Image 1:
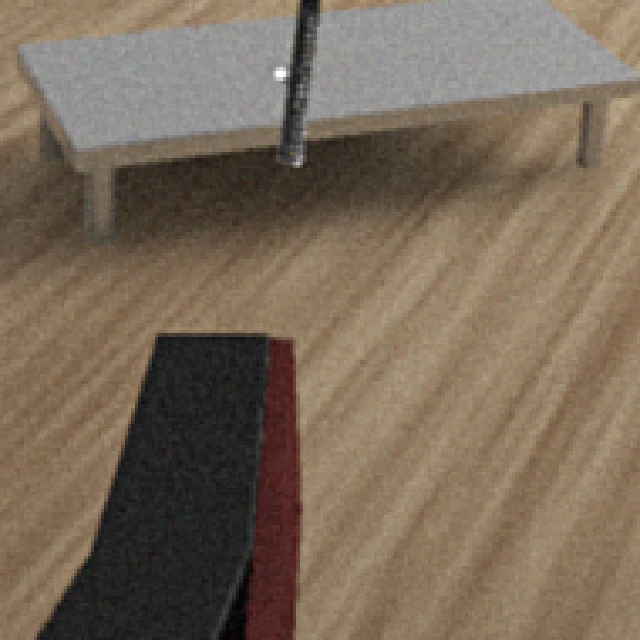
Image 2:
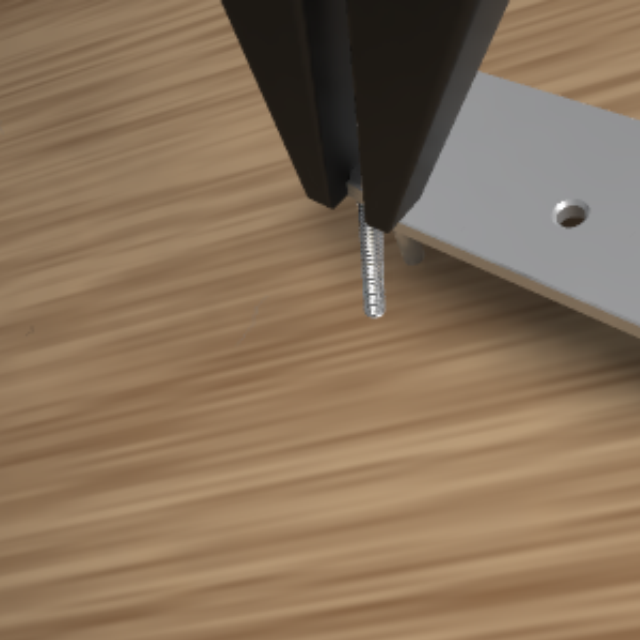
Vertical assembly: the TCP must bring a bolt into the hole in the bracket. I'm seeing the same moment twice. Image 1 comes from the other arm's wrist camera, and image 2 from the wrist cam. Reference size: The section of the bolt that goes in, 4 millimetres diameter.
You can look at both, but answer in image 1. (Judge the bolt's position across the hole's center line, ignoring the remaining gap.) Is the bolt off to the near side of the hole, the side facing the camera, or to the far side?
near
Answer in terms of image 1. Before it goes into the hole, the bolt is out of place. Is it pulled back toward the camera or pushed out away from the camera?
Pulled back
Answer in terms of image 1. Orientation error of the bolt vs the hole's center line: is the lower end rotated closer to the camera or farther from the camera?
closer
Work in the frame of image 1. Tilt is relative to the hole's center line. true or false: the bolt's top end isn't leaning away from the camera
false
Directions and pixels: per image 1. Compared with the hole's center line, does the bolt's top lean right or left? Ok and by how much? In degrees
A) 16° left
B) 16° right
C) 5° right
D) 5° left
C
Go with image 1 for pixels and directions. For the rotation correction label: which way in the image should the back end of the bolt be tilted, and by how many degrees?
Left, 5°
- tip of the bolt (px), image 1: (288,161)
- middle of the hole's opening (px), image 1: (295,76)
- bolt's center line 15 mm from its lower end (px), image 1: (301,64)
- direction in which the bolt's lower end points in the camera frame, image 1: [-0.14, 0.98, 0.12]
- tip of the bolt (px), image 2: (374,310)
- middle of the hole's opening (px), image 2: (570,213)
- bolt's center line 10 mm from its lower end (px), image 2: (372,271)
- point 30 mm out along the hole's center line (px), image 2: (551,79)
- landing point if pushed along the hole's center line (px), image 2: (382,328)
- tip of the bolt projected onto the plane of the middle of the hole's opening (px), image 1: (286,192)
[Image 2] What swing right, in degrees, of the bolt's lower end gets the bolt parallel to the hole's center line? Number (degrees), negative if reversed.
+15
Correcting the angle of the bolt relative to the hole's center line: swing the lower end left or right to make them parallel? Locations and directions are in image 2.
right
